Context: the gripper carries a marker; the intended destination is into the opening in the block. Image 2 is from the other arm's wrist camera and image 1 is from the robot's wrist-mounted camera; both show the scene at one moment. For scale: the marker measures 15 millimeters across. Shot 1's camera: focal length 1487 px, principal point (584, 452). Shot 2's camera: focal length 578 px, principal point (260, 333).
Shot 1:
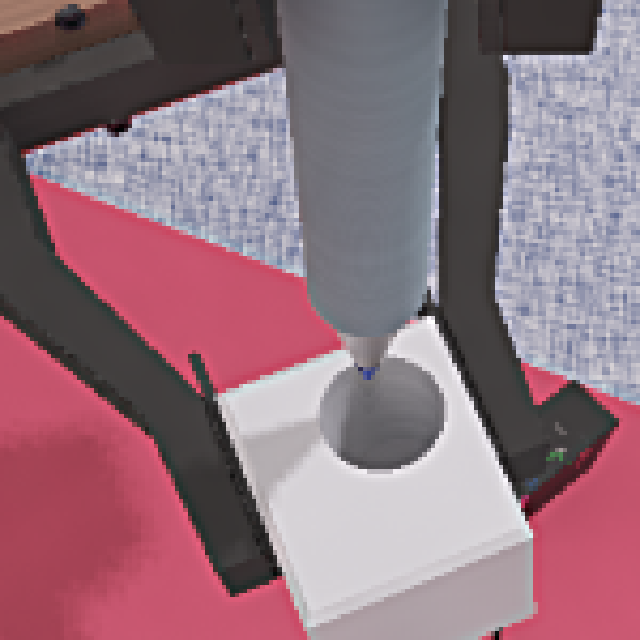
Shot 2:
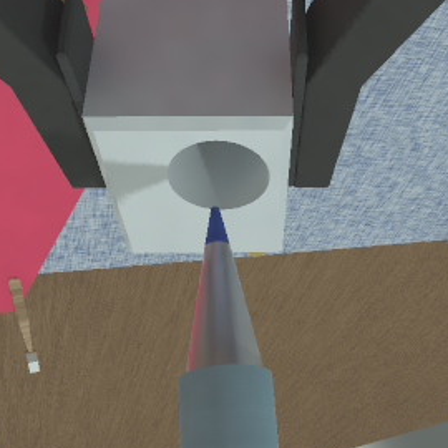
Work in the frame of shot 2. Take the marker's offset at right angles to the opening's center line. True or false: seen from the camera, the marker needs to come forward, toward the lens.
False
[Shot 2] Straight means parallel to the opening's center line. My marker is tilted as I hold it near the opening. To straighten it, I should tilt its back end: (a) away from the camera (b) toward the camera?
b
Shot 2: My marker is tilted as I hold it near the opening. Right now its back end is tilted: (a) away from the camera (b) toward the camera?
a
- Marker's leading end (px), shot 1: (368, 374)
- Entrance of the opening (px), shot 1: (382, 412)
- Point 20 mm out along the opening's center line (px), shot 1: (368, 351)
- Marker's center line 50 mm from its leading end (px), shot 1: (365, 210)
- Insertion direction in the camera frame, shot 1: [-0.03, 0.40, 0.92]
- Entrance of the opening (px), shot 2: (218, 177)
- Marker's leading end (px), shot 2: (215, 208)
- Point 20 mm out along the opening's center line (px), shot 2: (216, 269)
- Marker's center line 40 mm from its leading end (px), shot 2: (228, 434)
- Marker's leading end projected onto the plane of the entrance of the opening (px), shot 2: (216, 169)
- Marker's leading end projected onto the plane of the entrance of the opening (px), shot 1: (374, 401)
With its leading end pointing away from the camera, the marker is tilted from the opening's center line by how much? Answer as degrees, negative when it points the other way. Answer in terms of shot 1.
6
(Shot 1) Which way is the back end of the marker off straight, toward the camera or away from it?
Toward the camera, by 6°.
